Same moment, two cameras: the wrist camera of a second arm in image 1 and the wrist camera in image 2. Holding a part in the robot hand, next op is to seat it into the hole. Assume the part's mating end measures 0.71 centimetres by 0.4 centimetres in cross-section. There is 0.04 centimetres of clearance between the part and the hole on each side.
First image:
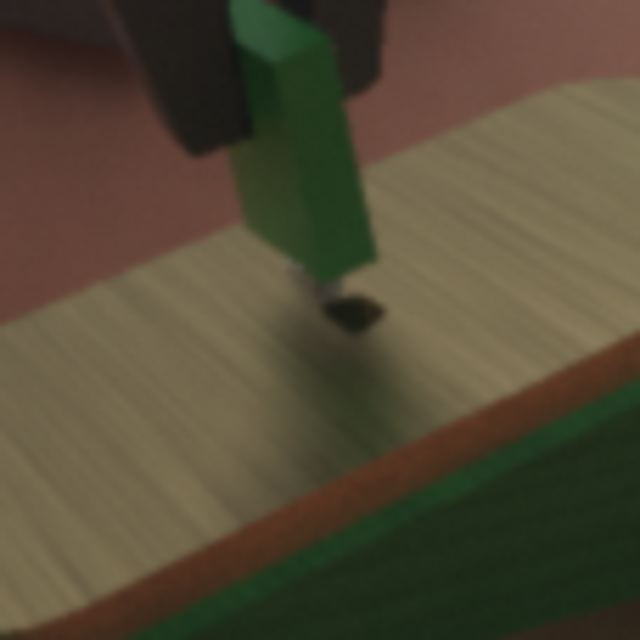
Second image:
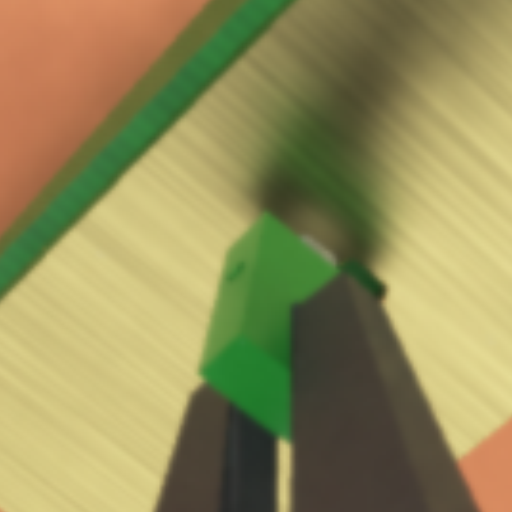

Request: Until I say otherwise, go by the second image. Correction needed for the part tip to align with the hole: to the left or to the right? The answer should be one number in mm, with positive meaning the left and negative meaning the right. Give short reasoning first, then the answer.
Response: Tip at (311, 254), hole at (356, 286)
Gap along the axis ≈ 0.2 mm
Pushed straight in, it lands at (311, 253)
Its miss has a component of 49.9 px to the left
Scale that way ≈ 9.03 px/mm
Offset = 49.9 / 9.03 = 5.5 mm
=> -5.5

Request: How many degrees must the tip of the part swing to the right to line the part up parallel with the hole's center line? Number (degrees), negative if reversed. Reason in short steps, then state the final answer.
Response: Tip at (311, 254)
30 mm back along its center line: (287, 404)
If it were straight, that would be at (285, 401)
The difference has a component of 2.2 px to the right
At about 10.42 px/mm, that's 2.2 / 10.42 = 0.2 mm
Its rear end leans asin(0.2 / 30) = 0° that way
=> 0

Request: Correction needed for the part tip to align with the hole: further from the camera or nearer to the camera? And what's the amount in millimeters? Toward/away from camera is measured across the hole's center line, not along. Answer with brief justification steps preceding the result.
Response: The second image: tip at (311, 254), hole at (356, 286)
The first image: tip at (321, 289), hole at (355, 312)
Let g be the gap along the axis, d the offset away from the second image's camera, and s the offset to the right in the second image
s ≈ -5.5 mm
In the second image it looks -3.0 mm out along the axis: 0.49 g + 0.87 d + 0.02 s = -3.0
In the first image it looks 3.1 mm out along the axis: 0.87 g - 0.43 d - 0.26 s = 3.1
Solving: g = 0.2 mm, d = -3.4 mm
=> 3.4 mm further
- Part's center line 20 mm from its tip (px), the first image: (281, 120)
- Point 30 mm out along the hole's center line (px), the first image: (295, 46)
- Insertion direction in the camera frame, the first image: [0.18, 0.88, 0.44]
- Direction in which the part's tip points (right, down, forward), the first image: [0.18, 0.87, 0.45]
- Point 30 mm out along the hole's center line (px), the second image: (338, 437)
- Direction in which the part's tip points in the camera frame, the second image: [0.08, -0.53, 0.84]
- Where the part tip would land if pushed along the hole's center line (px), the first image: (321, 291)
